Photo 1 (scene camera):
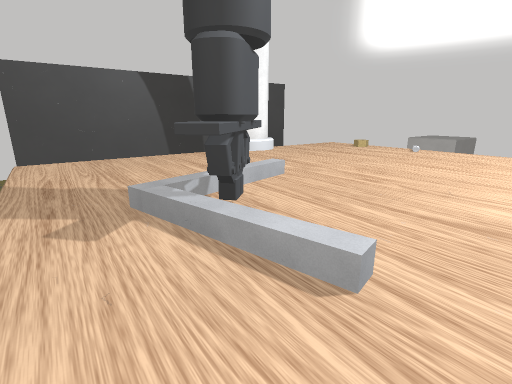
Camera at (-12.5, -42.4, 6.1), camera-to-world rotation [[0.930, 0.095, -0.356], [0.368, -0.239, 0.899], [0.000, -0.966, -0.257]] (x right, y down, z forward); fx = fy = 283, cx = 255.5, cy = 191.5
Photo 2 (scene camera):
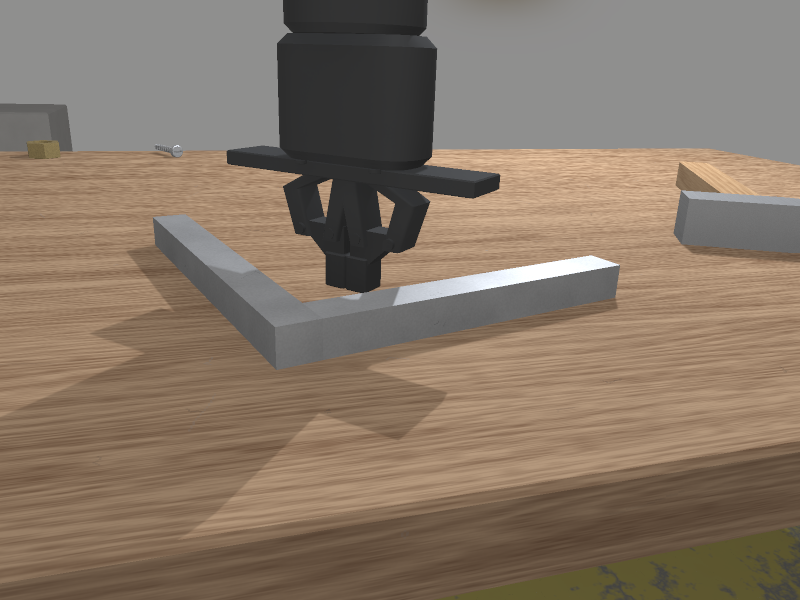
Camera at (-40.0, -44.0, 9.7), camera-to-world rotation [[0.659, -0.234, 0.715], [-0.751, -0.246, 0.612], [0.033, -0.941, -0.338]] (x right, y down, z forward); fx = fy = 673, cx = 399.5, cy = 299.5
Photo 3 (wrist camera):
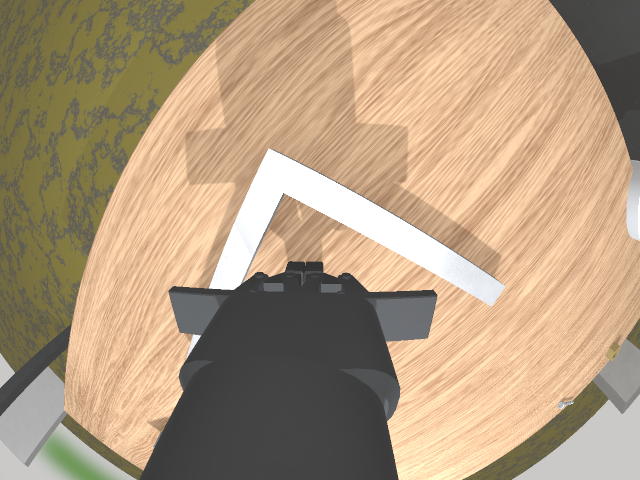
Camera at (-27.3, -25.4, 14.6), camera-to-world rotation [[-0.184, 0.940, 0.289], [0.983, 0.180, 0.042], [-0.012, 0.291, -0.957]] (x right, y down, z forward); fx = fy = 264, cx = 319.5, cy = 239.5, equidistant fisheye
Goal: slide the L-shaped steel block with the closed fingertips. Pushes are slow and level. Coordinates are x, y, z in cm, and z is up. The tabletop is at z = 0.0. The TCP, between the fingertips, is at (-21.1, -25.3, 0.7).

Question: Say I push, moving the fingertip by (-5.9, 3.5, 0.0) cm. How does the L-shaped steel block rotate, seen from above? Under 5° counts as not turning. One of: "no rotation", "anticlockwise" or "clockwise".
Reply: no rotation

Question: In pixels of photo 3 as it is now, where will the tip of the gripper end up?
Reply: (388, 181)

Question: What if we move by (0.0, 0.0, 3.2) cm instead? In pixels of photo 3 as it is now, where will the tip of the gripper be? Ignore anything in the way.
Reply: (301, 298)
